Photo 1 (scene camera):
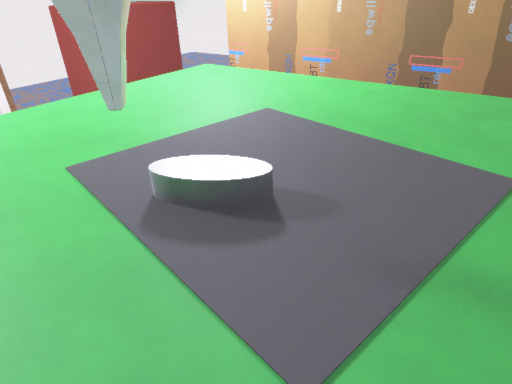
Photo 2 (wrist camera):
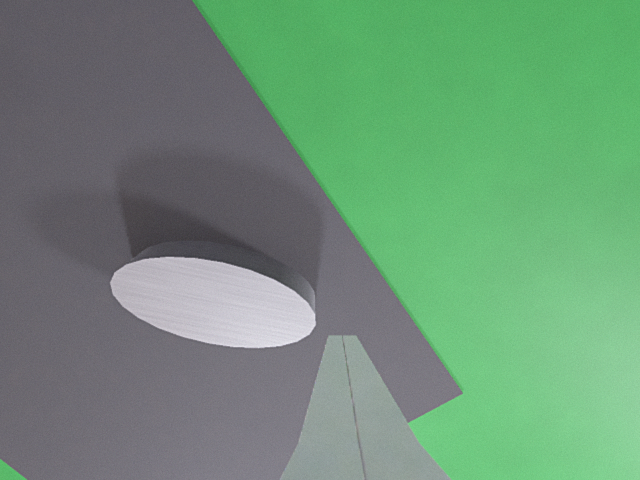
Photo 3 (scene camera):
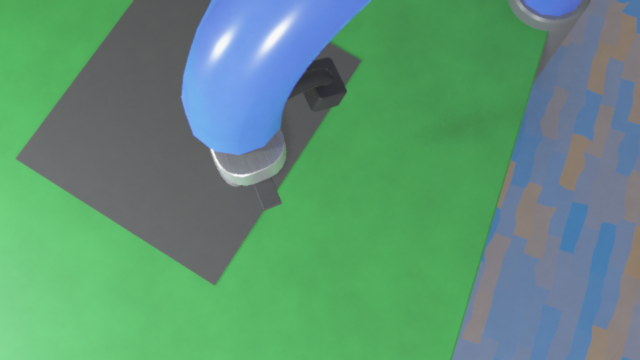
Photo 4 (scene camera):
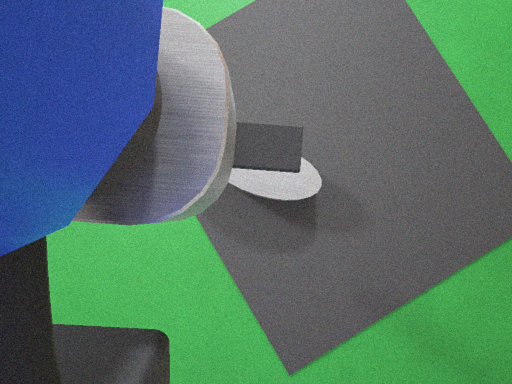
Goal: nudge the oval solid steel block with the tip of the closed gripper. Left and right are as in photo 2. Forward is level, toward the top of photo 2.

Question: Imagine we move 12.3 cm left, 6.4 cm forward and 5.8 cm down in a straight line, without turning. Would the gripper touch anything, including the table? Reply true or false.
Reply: false
